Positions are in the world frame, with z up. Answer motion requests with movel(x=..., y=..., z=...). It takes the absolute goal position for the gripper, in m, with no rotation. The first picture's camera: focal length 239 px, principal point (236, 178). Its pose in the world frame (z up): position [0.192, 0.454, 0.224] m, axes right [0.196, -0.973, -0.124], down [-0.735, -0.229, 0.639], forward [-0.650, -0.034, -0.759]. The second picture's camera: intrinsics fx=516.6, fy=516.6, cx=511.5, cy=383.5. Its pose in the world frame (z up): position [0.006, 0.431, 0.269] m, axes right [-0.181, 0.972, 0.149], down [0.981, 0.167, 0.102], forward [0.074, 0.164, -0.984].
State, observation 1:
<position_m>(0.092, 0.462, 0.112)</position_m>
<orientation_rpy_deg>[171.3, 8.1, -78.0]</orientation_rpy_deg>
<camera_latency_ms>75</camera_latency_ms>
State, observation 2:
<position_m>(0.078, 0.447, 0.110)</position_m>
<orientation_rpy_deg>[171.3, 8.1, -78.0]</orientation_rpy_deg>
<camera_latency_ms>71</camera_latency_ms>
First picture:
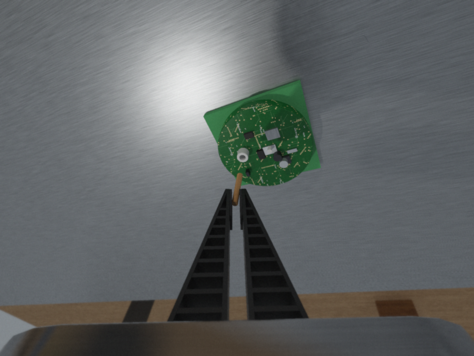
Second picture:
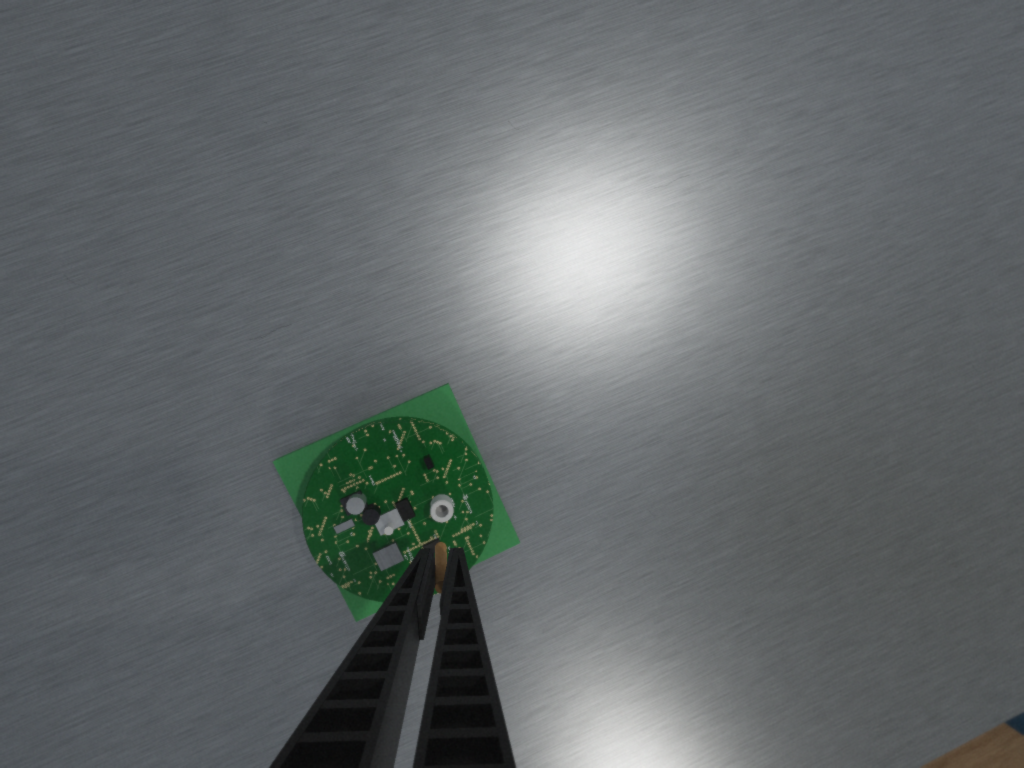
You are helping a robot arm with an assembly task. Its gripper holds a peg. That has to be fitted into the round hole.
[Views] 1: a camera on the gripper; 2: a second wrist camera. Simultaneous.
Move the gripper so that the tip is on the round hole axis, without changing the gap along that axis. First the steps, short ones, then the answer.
Now at (0.078, 0.447, 0.110)
Move by (-0.004, 0.000, 0.000)
x: 0.078 - 0.004 = 0.074
y: 0.447 + 0.000 = 0.447
z: 0.110 + 0.000 = 0.110
Answer: movel(x=0.074, y=0.447, z=0.110)
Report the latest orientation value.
[171.3, 8.1, -78.0]
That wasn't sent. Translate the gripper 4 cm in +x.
movel(x=0.118, y=0.447, z=0.110)
